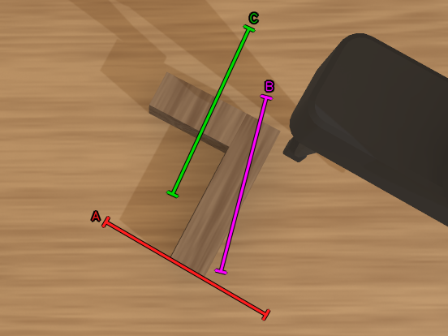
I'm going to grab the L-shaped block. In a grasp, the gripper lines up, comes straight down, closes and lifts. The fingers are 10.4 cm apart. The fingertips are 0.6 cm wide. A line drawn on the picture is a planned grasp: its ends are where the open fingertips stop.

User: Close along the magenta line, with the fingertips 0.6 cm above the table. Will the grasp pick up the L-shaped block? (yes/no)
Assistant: no
